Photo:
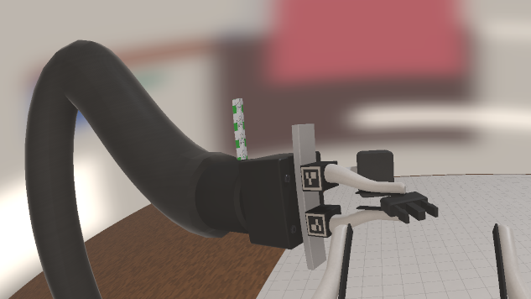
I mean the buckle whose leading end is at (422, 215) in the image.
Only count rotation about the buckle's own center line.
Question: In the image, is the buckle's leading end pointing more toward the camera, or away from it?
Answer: toward
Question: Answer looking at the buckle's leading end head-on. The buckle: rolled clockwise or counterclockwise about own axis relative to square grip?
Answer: counterclockwise
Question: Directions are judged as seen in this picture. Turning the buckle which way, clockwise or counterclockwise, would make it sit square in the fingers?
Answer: clockwise
